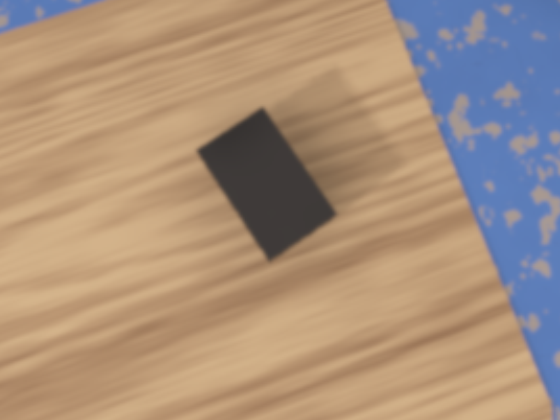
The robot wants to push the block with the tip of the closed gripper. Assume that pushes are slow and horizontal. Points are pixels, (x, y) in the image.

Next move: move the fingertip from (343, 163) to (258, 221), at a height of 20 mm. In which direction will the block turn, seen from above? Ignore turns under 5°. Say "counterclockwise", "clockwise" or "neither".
clockwise
